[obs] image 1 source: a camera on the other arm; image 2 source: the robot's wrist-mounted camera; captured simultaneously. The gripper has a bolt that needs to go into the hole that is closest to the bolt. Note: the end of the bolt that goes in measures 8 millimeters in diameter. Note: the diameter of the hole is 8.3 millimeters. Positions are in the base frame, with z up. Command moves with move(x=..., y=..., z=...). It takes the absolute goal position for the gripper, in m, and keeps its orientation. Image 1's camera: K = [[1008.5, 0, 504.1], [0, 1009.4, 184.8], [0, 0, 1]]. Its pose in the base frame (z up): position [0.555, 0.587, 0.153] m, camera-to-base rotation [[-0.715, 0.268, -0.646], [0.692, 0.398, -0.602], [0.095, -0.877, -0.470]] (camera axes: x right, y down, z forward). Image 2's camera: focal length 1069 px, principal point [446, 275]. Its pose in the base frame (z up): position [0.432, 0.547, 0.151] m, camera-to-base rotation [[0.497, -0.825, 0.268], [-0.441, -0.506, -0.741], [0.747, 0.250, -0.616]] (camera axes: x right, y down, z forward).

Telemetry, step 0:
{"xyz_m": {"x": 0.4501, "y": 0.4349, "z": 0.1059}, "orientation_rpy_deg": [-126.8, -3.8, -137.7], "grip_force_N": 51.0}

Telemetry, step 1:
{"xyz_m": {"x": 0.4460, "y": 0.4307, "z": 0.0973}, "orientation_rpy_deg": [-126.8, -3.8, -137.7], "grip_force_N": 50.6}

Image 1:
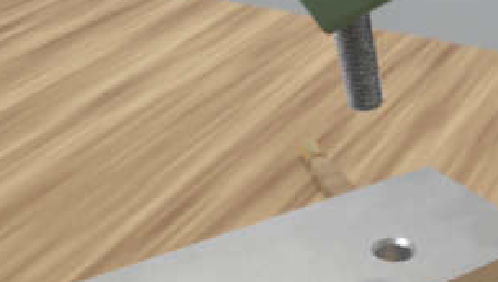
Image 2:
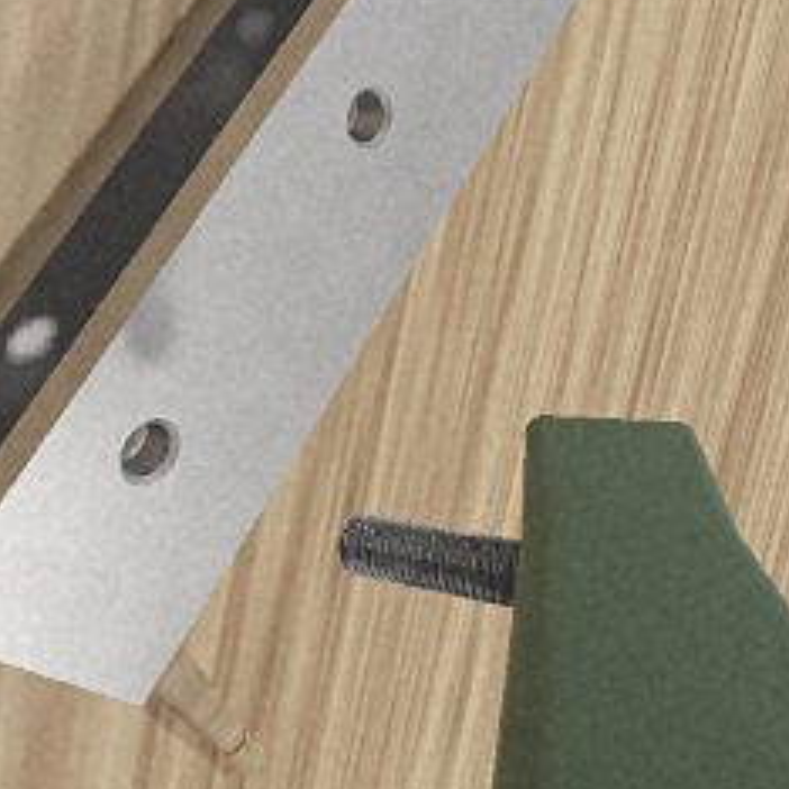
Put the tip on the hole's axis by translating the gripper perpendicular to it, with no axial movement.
move(x=0.4425, y=0.4382, z=0.0973)
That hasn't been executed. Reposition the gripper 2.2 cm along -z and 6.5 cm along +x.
move(x=0.5110, y=0.4307, z=0.0753)
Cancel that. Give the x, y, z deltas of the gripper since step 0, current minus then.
{"x": -0.0041, "y": -0.0042, "z": -0.0086}
